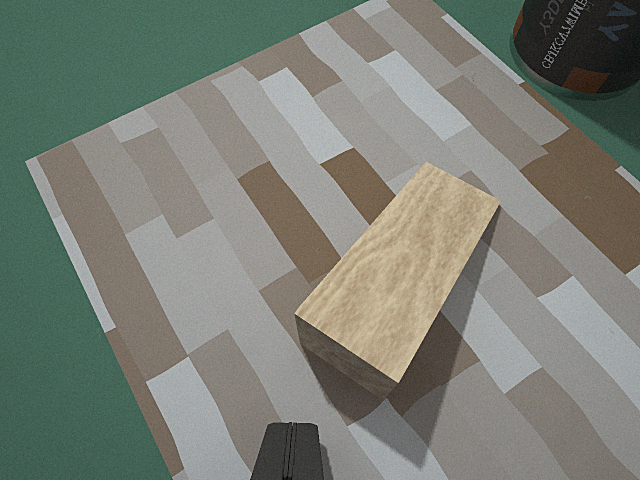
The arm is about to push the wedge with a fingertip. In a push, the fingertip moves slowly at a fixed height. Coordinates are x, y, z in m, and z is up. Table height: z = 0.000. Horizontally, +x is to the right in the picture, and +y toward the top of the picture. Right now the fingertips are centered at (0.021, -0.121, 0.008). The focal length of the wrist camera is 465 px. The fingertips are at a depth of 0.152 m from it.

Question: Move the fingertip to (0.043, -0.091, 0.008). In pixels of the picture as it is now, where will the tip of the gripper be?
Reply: (357, 336)

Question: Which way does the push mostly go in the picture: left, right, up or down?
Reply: up

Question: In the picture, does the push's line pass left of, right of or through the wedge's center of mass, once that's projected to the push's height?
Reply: Through it

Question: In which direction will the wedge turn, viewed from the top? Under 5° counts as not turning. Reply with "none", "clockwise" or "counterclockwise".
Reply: none
